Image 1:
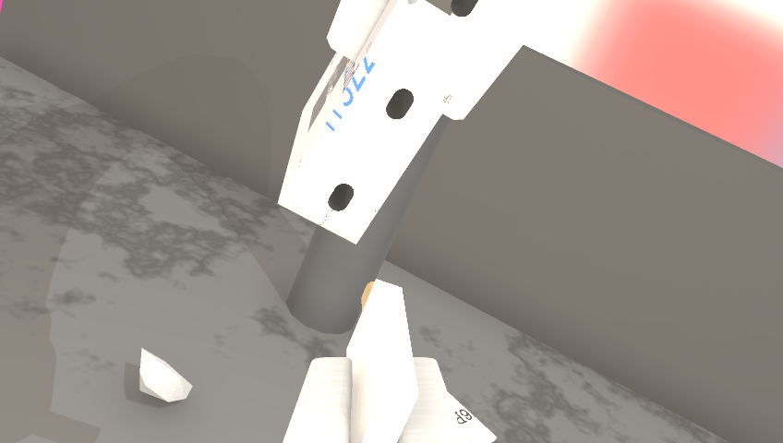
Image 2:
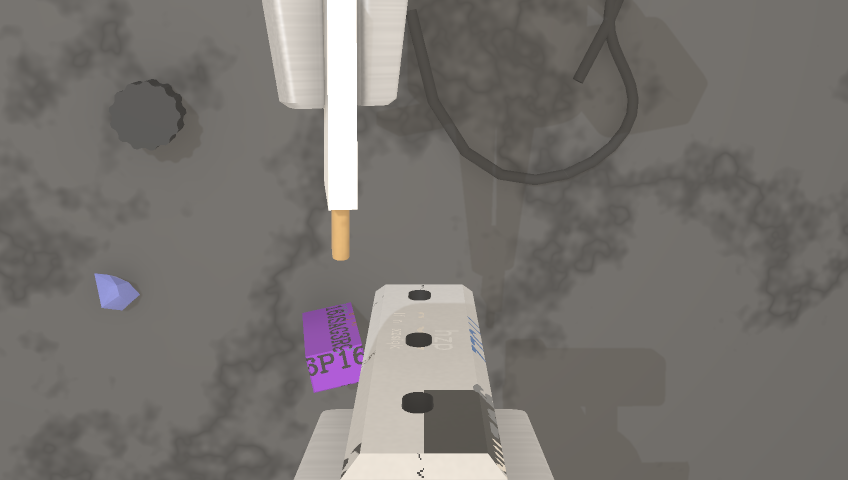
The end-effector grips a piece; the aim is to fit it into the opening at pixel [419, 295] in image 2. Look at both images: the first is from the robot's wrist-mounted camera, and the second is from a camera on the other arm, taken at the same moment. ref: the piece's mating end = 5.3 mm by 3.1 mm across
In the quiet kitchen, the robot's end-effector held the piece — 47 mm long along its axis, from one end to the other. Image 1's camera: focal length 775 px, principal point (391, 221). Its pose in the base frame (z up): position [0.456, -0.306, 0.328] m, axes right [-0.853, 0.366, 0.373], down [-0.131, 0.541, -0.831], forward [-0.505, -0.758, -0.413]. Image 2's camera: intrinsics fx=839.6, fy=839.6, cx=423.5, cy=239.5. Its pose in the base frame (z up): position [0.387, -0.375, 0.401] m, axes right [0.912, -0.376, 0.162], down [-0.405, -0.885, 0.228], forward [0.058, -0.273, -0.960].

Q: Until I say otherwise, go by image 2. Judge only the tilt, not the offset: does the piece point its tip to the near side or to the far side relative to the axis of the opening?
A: far side

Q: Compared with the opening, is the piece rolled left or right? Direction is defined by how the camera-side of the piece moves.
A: right

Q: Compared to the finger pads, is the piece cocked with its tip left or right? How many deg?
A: right, 3°

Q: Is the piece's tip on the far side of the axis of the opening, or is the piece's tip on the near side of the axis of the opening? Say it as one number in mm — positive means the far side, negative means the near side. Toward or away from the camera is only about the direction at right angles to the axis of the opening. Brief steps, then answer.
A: Image 2: tip at (340, 255), opening at (419, 295)
Image 1: tip at (371, 293), opening at (341, 197)
Let g be the gap along the axis, d the offset away from image 2's camera, and s the offset to the right in image 2
s ≈ -13.7 mm
In image 2 it looks 7.3 mm out along the axis: 0.95 g + 0.3 d + 0.02 s = 7.3
In image 1 it looks 17.9 mm out along the axis: 0.42 g + 0.85 d - 0.33 s = 17.9
Solving: g = 3.6 mm, d = 14.0 mm
=> 14.0

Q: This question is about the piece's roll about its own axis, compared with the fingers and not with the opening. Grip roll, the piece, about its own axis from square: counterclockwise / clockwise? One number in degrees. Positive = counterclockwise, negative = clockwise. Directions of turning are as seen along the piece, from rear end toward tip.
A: -21

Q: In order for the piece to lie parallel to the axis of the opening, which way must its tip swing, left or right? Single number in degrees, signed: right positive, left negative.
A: 1
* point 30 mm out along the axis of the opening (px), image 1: (333, 279)
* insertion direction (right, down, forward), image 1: [-0.02, -0.44, 0.90]
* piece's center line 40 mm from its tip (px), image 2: (339, 31)
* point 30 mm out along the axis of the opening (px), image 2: (419, 115)
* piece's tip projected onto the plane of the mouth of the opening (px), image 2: (341, 273)
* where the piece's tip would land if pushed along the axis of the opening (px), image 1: (371, 284)

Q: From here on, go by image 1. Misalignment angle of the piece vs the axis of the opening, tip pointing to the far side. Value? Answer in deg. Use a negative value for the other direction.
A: 8

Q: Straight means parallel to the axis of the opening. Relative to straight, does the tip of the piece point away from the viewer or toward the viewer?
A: away
